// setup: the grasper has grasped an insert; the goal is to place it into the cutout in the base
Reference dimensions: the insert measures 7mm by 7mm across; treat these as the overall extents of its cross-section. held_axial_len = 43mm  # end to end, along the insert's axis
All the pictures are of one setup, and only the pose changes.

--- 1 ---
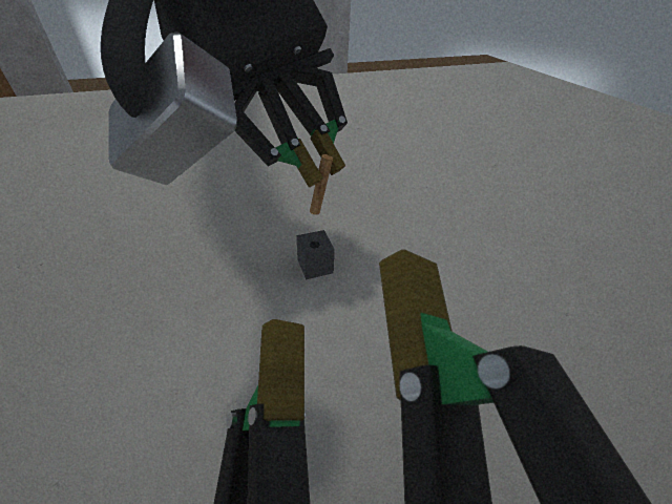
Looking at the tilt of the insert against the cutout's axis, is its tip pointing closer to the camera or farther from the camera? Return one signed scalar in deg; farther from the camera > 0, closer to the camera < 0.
-4

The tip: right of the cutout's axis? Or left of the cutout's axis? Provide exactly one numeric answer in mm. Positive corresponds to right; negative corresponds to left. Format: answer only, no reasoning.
+0.2

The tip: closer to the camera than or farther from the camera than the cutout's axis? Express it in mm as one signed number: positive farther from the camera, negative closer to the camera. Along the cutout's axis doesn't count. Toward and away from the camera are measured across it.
+2.7

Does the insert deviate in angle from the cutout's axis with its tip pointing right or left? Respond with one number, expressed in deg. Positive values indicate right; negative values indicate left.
-12

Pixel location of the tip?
(314, 212)

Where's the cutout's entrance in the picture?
(314, 244)

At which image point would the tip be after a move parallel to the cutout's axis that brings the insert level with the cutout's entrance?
(314, 242)

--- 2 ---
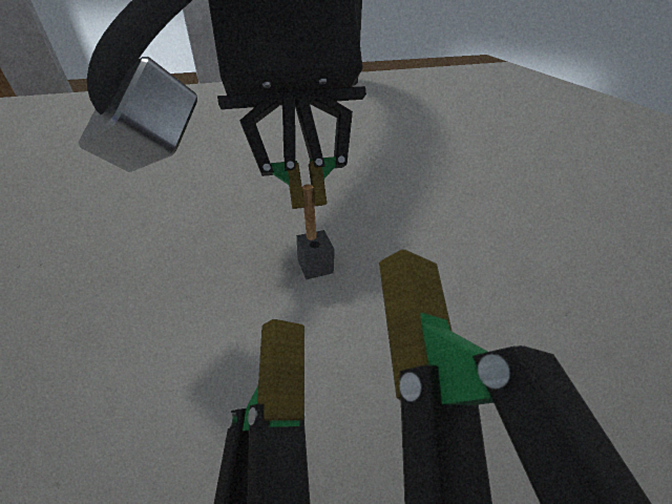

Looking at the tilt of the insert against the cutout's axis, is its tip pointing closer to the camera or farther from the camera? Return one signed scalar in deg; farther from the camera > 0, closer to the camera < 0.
0

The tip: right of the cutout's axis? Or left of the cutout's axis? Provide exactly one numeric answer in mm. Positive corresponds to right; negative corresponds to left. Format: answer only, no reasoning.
-2.2

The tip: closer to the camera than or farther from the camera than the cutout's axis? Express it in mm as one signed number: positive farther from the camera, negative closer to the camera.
-3.7

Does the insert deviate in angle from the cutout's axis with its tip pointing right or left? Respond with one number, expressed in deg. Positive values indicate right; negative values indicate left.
+3

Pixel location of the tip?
(311, 237)

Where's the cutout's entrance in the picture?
(314, 244)

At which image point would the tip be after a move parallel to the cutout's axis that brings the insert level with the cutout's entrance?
(311, 247)

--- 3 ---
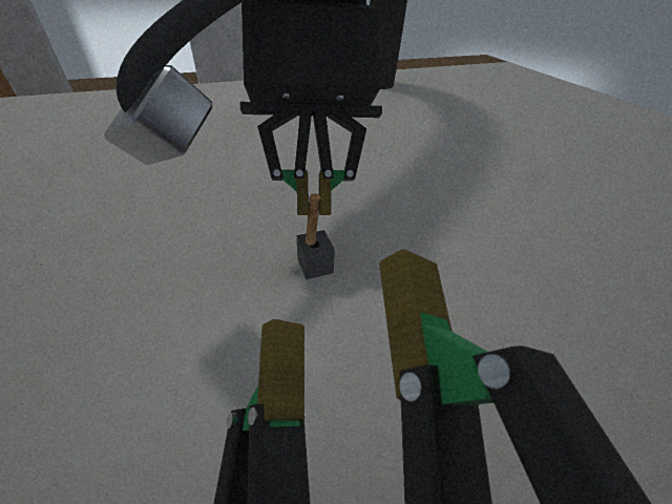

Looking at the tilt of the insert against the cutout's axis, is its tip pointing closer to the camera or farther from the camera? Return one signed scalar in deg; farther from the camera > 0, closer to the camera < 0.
+3

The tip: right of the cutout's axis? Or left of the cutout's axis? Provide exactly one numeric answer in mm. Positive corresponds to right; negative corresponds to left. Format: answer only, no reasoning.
-3.2

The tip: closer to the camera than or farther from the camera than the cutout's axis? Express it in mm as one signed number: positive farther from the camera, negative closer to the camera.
+0.9

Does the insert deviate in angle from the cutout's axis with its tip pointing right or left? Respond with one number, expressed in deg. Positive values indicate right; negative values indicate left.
-5

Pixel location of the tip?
(310, 242)

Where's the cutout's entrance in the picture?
(314, 244)

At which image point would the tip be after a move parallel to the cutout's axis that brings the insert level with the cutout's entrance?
(310, 243)

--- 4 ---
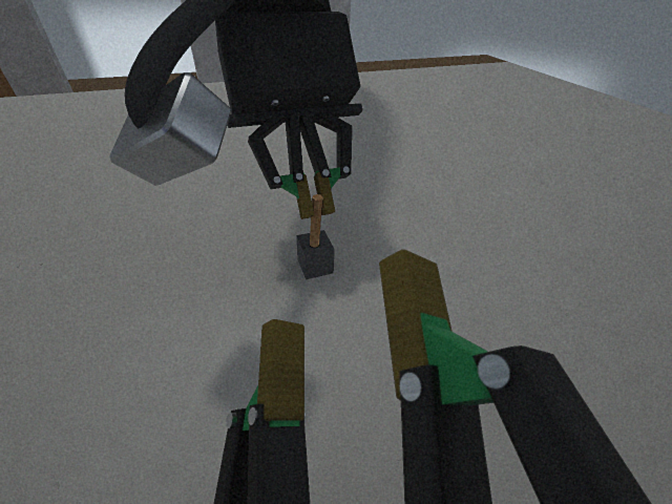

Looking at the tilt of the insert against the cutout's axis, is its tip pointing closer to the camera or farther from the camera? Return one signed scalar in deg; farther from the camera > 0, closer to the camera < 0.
0

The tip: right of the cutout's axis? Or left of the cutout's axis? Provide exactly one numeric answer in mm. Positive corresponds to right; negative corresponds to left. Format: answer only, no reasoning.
-0.2

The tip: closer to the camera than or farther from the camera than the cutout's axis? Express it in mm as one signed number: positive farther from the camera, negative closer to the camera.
+0.1

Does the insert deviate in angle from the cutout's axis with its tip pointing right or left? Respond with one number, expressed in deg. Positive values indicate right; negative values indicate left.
-3

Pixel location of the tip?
(314, 244)

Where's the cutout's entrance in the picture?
(314, 244)

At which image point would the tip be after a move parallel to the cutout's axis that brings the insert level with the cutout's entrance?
(314, 244)

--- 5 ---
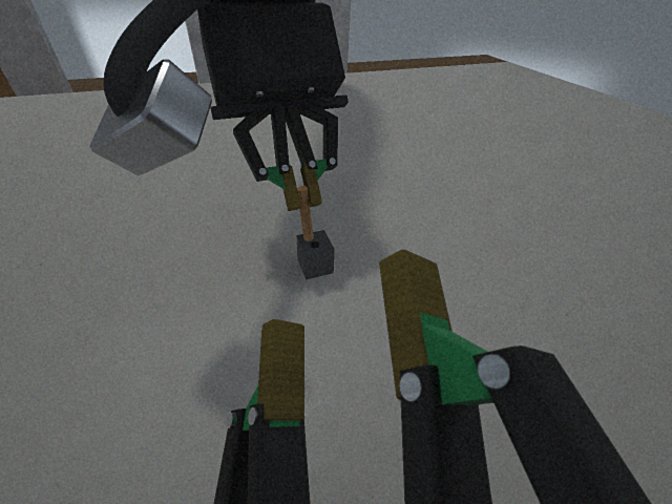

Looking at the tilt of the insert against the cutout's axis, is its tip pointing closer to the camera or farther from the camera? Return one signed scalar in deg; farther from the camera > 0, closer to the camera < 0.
-4

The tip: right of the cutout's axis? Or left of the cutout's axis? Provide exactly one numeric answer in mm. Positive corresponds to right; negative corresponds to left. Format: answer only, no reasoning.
-4.4

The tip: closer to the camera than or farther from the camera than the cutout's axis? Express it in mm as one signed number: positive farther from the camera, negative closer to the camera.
+2.9

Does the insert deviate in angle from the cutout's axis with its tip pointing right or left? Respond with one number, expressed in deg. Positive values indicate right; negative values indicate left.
+5

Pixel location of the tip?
(308, 238)

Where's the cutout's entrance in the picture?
(314, 244)

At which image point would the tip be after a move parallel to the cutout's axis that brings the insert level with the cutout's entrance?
(308, 242)

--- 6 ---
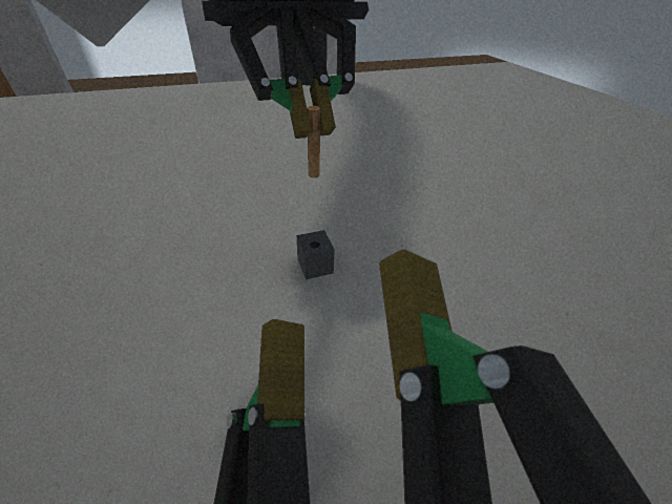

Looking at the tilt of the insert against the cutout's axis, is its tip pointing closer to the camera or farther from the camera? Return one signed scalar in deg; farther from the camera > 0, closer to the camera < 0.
0

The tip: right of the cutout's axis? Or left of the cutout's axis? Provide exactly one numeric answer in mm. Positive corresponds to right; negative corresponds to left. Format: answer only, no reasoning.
0.0

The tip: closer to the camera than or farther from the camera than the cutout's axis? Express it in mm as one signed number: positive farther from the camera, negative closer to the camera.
0.0

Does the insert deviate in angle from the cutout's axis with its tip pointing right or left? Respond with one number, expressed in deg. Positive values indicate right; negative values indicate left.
0

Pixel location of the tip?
(314, 175)

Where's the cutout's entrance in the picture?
(314, 244)

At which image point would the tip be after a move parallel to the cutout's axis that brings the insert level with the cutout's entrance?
(314, 244)

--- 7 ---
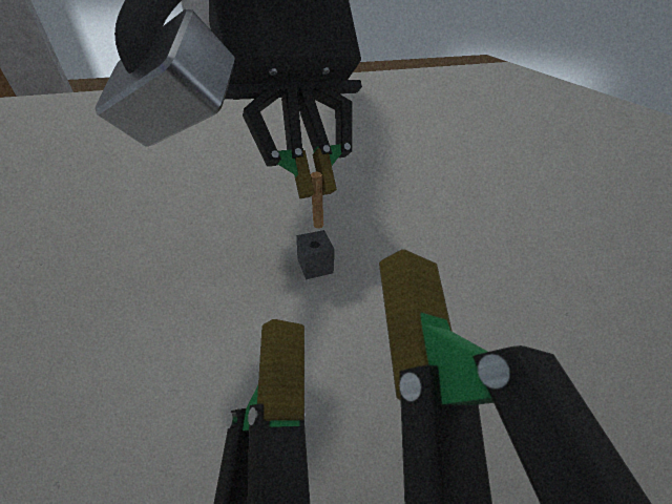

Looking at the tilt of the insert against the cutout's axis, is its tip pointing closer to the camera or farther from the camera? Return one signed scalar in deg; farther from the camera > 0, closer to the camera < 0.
+2

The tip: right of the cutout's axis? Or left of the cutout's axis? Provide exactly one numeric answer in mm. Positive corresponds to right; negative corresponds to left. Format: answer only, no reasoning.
+3.0

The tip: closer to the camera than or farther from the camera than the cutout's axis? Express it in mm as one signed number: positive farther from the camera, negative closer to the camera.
+0.6

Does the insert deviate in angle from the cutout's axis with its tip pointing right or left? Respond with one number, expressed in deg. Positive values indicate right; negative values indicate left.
+2

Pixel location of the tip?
(318, 225)

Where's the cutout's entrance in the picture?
(314, 244)

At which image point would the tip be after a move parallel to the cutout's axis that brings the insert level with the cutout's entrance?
(318, 244)

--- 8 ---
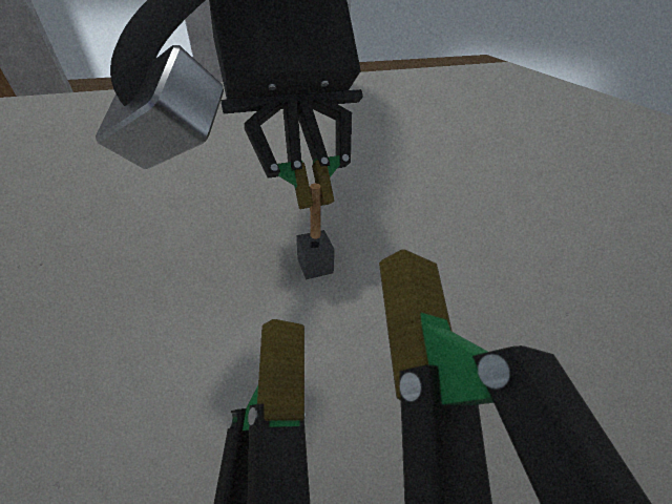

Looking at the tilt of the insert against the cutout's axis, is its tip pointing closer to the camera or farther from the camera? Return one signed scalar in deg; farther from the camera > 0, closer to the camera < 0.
0

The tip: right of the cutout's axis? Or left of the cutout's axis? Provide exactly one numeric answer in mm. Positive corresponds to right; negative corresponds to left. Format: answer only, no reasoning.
+0.8

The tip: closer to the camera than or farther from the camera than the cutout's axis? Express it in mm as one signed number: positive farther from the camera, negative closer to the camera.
-1.7

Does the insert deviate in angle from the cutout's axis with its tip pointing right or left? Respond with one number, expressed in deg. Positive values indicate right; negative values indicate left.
0

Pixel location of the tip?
(315, 235)

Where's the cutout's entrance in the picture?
(314, 244)

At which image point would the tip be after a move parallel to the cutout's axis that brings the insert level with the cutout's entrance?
(315, 246)
